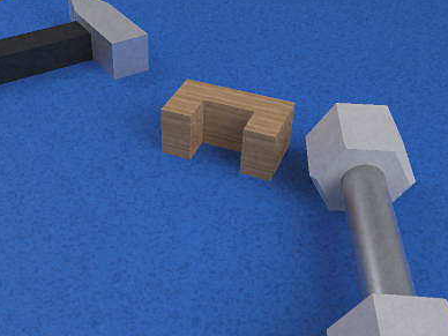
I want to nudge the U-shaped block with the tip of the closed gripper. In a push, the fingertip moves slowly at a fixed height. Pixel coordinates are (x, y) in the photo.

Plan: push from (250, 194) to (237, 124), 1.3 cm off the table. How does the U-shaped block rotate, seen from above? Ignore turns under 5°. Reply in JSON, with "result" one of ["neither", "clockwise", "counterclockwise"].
{"result": "counterclockwise"}
